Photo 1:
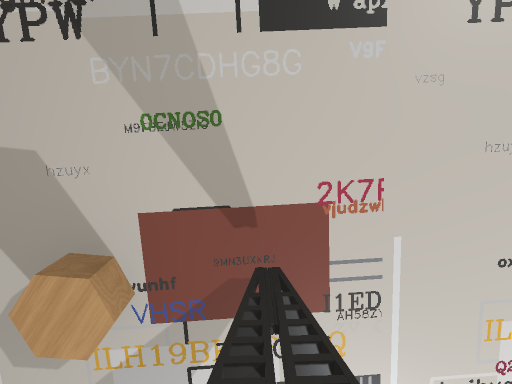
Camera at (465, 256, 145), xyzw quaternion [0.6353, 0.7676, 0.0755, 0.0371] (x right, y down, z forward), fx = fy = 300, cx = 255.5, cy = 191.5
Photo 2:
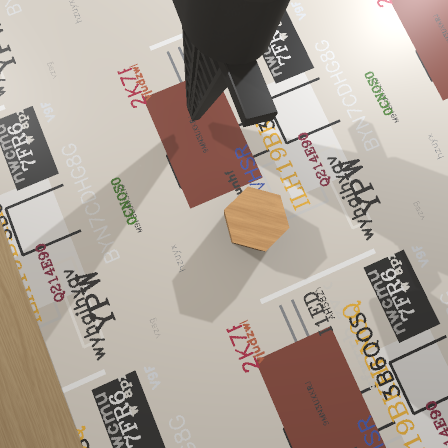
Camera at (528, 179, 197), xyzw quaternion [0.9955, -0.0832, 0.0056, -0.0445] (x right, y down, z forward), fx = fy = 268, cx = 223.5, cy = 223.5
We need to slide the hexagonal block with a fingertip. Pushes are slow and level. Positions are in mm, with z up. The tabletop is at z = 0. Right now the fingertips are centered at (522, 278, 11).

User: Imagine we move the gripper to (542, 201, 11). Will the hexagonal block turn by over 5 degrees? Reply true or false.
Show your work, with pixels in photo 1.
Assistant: The push goes from (267, 271) to (98, 284).
In photo 1, it goes mostly left.
The center of mass is at (77, 303).
The push's line passes above the center of mass.
Pushing left, above the center of mass, turns it counterclockwise.
Answer: true
